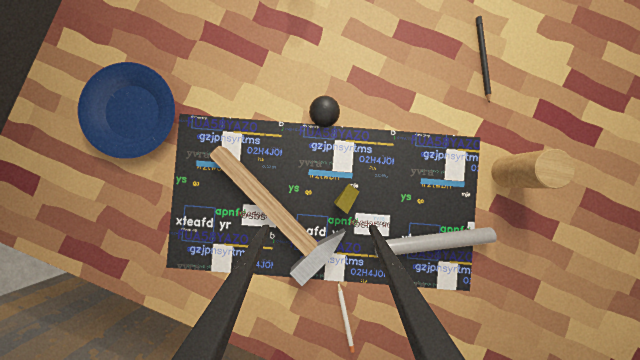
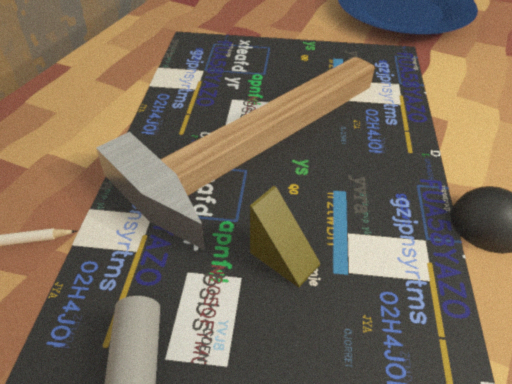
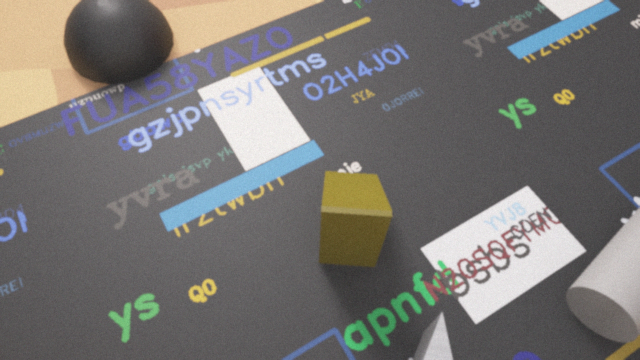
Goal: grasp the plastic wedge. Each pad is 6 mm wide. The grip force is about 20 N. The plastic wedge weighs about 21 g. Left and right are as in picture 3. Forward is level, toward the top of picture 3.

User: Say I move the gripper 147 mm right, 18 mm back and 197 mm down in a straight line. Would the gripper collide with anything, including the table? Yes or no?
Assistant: No
